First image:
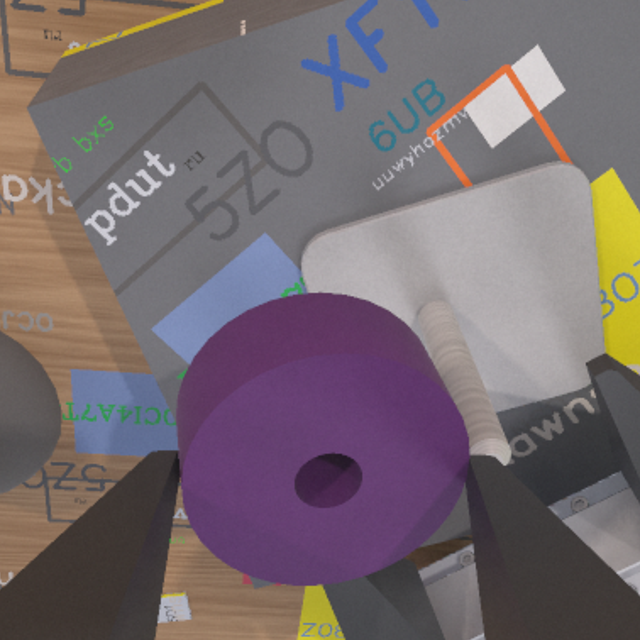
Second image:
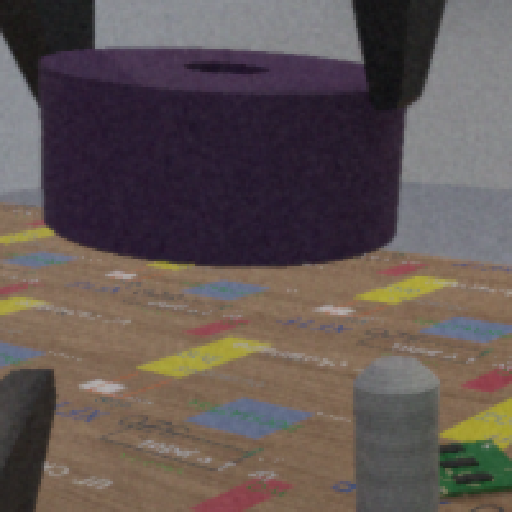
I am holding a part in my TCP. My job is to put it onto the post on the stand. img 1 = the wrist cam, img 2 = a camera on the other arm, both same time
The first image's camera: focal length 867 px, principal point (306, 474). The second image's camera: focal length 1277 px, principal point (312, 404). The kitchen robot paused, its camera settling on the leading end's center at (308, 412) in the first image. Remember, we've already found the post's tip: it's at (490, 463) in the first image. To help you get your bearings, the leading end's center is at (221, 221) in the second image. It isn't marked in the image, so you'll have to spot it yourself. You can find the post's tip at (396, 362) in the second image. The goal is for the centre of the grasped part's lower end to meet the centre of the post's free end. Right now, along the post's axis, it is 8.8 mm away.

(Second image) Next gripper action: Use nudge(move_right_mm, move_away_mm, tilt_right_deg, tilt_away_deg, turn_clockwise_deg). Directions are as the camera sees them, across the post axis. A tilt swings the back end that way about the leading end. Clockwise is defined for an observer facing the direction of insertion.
nudge(19.2, -35.8, -5, 3, 0)
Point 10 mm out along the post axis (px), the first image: (503, 496)
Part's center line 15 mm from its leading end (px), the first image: (324, 465)
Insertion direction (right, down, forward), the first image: [-0.06, -0.62, 0.79]
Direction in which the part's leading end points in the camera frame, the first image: [-0.16, -0.61, 0.78]
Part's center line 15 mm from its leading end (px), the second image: (225, 101)
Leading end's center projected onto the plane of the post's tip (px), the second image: (224, 290)
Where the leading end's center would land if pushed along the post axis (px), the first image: (305, 384)
